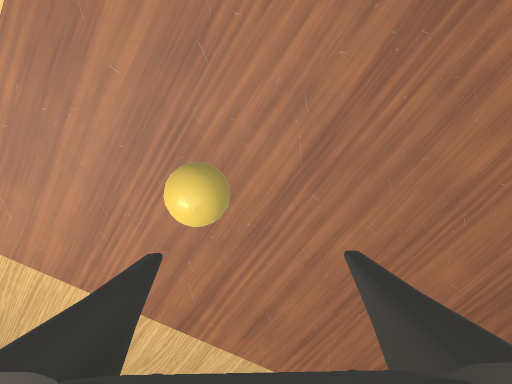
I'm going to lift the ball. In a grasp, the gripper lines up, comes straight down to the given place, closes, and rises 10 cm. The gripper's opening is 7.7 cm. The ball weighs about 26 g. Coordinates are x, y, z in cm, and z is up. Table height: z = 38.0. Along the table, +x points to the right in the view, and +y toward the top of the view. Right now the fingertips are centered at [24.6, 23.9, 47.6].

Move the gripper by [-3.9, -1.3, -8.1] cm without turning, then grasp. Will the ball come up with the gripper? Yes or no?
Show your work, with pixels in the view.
Open fingertips: [143, 201] and [251, 200]
Their height above the table: 1.5 cm
Way in: clear.
The fingers overlap it by 2.7 cm from their tips.
Width at the pads: 4.1 cm
Once gripped, the pads press on it about 20° from head-on.
Weight: about 26 g
Center of mass: [197, 194], 0.8 cm horizontally from the middle of where it's gripped
The pads can hold that.
Answer: Yes

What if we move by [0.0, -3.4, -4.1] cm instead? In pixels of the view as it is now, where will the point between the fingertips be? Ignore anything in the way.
[253, 260]

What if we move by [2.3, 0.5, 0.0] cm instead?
[308, 245]

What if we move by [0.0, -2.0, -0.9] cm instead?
[254, 277]

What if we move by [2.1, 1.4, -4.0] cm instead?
[291, 187]

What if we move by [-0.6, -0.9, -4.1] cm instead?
[242, 224]

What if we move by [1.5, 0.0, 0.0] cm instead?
[289, 254]

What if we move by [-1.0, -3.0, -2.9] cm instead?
[236, 267]
